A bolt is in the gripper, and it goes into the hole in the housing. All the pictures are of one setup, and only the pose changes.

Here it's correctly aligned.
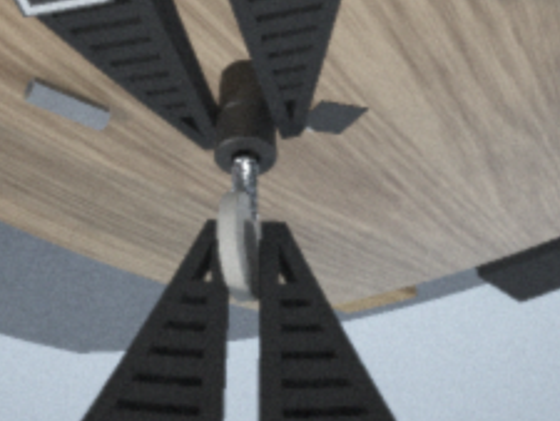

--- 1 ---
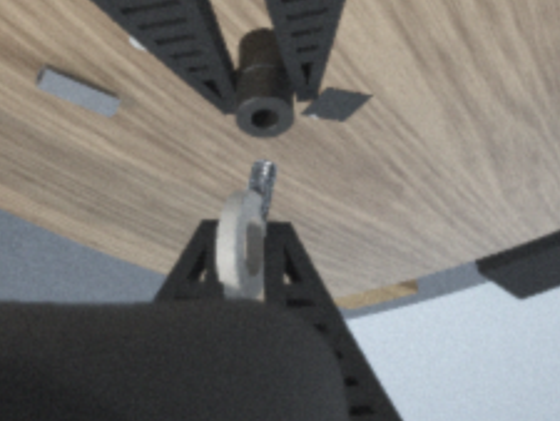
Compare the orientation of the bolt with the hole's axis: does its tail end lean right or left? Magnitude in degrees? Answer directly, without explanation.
Left, 10 degrees

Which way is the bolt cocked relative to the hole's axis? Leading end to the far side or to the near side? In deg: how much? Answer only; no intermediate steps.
Far side, 1 degree
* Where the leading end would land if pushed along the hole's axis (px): x=265, y=123

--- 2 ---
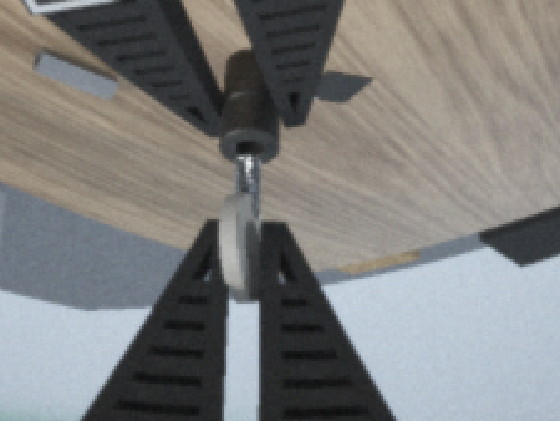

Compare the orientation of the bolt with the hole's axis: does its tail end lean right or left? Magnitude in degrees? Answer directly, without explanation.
0 degrees

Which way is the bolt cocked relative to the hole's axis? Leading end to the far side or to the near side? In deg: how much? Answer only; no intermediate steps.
Near side, 1 degree
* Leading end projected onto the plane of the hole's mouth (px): x=248, y=142

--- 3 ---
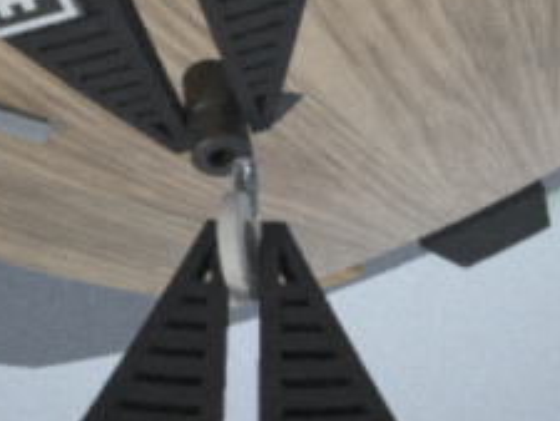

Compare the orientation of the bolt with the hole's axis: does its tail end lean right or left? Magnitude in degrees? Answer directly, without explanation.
Left, 10 degrees

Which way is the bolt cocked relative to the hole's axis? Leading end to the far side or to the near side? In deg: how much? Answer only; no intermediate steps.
Far side, 2 degrees
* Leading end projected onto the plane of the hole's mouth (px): x=242, y=154

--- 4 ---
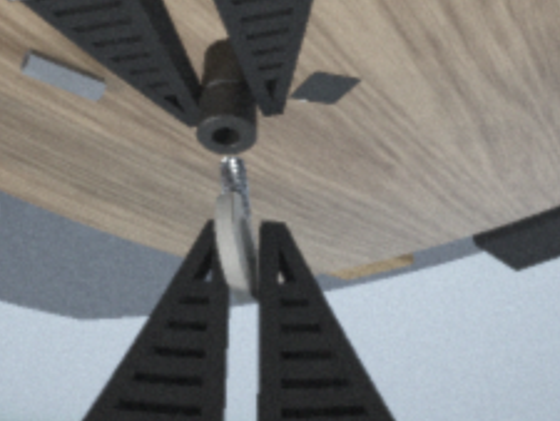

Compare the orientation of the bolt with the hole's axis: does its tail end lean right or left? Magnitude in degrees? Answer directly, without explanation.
Right, 6 degrees

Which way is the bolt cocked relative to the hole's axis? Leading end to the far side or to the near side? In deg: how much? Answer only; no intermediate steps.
Far side, 1 degree
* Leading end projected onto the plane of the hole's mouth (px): x=233, y=137

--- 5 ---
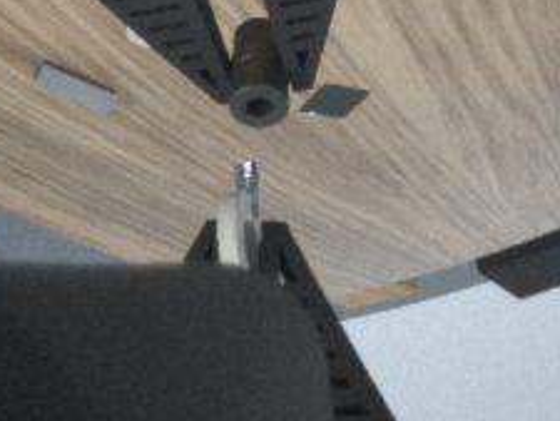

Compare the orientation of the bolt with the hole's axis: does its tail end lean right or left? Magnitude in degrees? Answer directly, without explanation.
Left, 1 degree

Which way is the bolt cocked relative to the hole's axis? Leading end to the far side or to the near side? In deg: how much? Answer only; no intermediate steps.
Far side, 1 degree
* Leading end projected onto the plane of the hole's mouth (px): x=247, y=122

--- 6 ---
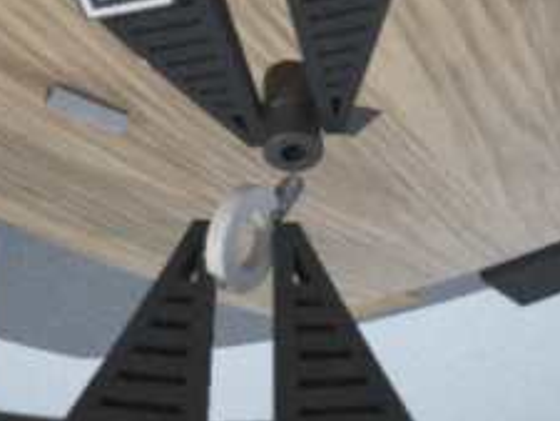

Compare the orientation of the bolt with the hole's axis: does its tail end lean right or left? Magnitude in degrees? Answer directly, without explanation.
Left, 28 degrees

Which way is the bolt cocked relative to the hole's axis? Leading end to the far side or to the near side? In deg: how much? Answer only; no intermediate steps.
Far side, 16 degrees
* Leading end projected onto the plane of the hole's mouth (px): x=294, y=155

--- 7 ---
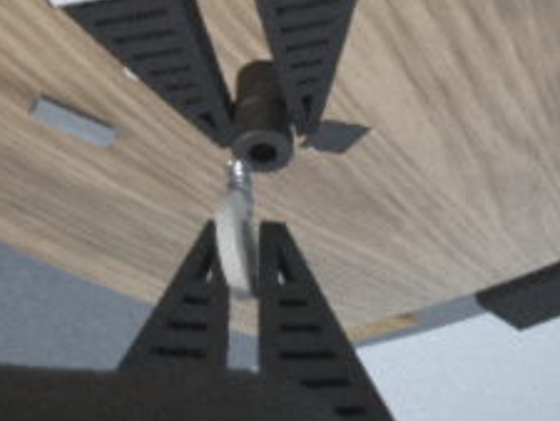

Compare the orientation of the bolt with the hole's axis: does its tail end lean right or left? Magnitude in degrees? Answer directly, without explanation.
Right, 3 degrees

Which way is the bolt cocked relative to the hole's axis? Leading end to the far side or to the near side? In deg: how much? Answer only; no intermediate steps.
0 degrees
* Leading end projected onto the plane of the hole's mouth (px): x=238, y=154
